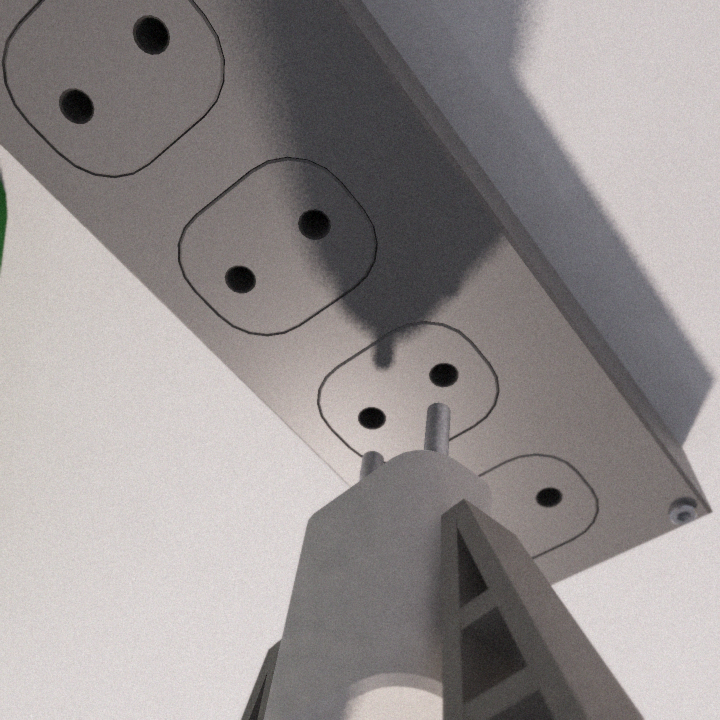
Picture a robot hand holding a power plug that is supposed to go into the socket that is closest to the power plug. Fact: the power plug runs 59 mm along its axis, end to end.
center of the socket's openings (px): (407, 397)

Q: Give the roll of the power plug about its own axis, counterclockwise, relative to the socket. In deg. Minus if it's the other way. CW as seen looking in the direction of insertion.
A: 11
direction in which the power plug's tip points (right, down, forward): [0.13, -0.64, 0.76]
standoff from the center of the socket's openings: 15.9 mm
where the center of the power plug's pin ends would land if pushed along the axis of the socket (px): (405, 387)
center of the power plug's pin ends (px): (405, 433)

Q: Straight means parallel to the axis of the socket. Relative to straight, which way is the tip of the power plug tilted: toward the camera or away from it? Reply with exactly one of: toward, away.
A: toward

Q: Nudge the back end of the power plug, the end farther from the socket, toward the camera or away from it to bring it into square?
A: Toward the camera
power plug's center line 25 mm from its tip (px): (393, 538)
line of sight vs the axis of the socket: 35 degrees
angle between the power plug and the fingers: 9 degrees
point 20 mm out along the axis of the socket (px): (407, 457)

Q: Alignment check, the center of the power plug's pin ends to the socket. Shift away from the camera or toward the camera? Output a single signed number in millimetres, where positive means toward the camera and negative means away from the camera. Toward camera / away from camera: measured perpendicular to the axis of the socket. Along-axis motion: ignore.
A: -2.6

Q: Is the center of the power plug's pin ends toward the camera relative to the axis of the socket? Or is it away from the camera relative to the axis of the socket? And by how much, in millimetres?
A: toward, 2.6 mm

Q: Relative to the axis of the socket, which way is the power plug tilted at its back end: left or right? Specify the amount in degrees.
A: left, 5 degrees

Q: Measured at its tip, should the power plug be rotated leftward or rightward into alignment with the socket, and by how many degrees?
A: Leftward, 5°
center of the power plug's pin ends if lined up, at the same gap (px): (407, 444)
